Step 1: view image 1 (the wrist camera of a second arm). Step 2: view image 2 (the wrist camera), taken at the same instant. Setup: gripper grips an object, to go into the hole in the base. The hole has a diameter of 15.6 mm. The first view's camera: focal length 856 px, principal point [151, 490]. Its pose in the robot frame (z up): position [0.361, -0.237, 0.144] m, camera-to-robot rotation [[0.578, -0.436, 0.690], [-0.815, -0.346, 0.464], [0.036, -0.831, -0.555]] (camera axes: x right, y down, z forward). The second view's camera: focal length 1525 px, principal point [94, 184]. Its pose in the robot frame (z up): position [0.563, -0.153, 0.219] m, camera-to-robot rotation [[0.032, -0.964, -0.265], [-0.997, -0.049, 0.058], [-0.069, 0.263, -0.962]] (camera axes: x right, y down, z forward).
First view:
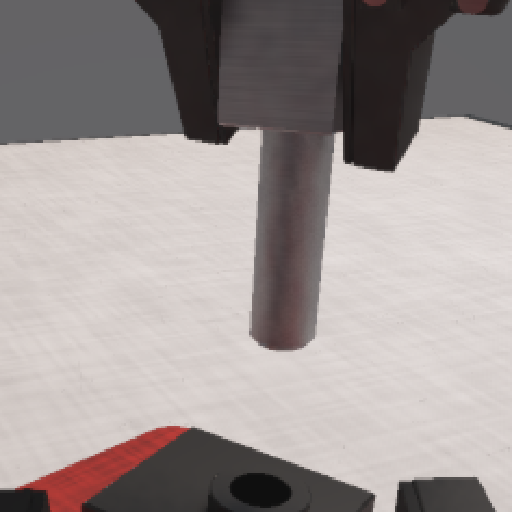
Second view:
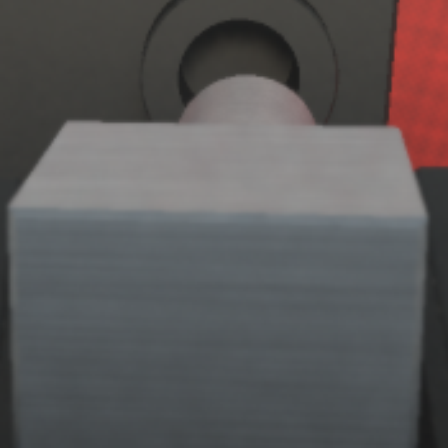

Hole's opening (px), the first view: [260, 489]
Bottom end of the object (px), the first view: [281, 342]
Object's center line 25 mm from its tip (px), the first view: [290, 230]
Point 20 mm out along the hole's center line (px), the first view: [269, 419]
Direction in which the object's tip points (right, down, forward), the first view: [0.00, 0.85, 0.52]
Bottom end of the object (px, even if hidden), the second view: [247, 141]
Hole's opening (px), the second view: [238, 79]
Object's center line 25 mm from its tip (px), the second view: [238, 205]
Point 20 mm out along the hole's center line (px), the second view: [242, 113]
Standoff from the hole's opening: 39.4 mm
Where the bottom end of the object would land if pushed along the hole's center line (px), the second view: [238, 68]
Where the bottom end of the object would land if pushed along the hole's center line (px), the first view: [262, 487]

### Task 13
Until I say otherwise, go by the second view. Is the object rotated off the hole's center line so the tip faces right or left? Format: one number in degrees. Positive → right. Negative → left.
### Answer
3.3

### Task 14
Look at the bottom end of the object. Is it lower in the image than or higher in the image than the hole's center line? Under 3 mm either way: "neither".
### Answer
neither

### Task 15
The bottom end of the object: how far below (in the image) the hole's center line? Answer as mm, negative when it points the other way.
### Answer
-1.4

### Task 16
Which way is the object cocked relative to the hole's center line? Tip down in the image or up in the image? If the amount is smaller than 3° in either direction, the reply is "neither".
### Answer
neither

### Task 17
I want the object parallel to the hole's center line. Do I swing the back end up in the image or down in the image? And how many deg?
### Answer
0.8° down
